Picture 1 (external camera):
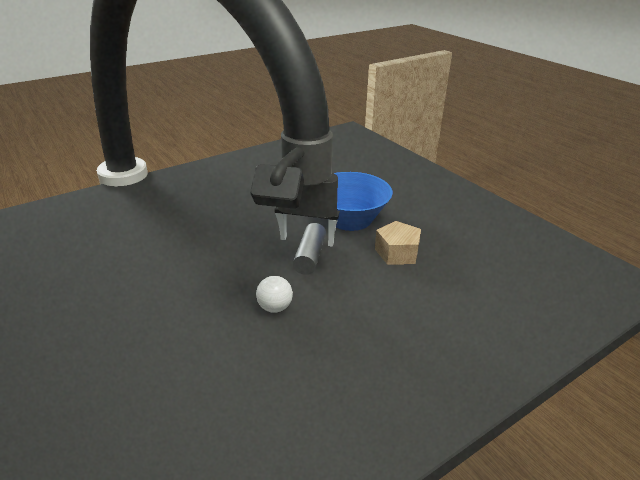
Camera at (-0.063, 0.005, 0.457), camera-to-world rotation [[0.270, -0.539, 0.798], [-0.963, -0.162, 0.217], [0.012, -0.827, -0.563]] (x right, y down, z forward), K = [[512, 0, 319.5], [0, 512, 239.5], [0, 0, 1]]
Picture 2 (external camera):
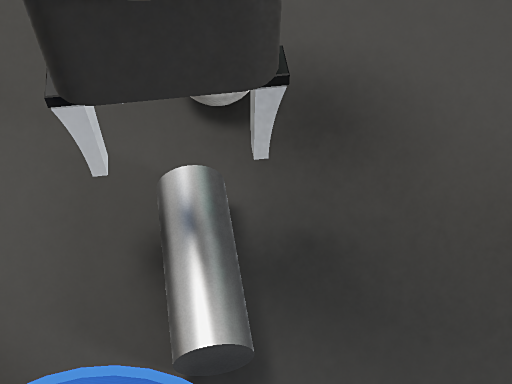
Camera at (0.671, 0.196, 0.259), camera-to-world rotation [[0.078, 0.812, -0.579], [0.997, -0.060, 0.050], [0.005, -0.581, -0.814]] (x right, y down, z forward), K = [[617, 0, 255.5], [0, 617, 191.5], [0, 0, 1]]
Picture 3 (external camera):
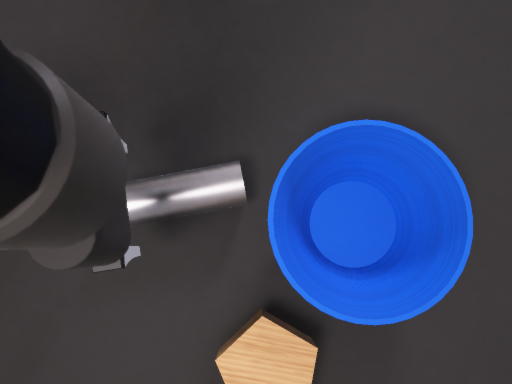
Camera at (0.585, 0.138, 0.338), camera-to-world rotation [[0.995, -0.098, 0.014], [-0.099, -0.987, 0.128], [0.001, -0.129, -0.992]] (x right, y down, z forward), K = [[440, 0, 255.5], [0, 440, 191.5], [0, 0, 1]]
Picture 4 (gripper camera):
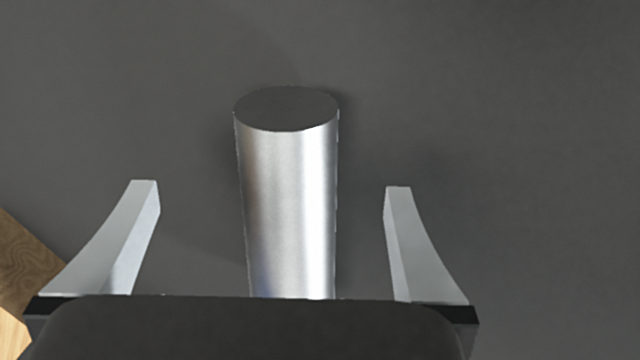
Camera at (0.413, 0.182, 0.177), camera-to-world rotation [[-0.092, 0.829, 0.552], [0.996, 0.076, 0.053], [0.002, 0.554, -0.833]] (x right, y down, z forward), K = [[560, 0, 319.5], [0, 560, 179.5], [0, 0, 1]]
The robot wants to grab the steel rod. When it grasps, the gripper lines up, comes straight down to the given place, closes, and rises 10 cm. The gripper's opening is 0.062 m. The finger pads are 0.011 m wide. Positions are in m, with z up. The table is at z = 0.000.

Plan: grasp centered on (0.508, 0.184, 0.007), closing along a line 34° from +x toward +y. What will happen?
A finger hits the steel rod on the way in.
